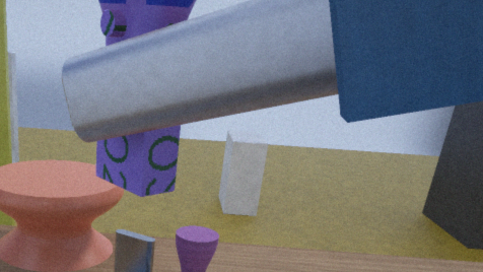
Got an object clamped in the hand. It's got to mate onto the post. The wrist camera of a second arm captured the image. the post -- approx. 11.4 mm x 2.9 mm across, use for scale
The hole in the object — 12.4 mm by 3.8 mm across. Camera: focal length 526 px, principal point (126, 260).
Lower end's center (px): (133, 183)
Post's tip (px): (135, 235)
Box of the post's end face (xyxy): [114, 228, 157, 242]
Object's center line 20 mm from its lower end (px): (139, 96)
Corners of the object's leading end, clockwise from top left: (94, 176), (127, 171), (175, 191), (140, 197)
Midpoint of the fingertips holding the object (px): (112, 96)
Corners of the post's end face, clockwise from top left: (114, 231), (120, 228), (157, 239), (151, 242)
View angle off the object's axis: 73°
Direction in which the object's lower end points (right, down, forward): [-0.05, 0.91, 0.42]
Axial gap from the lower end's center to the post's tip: 15.1 mm
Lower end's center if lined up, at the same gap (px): (139, 178)
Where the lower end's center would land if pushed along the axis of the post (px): (130, 242)
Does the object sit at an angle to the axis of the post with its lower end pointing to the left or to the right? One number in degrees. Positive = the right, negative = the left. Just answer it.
0
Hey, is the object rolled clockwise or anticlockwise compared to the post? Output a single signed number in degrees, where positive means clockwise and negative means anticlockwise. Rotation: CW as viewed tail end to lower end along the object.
22
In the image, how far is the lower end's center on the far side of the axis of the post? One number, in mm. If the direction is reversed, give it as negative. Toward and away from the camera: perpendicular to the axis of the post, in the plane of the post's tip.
-4.7
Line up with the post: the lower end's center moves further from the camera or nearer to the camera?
Further
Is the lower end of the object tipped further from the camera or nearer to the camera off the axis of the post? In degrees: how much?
0°
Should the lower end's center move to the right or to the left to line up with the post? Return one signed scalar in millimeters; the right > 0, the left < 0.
1.2
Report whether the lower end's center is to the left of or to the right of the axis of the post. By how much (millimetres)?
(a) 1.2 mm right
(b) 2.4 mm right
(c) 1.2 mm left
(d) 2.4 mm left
c
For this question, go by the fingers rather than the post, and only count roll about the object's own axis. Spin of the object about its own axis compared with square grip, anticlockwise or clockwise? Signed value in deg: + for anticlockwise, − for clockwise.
-22
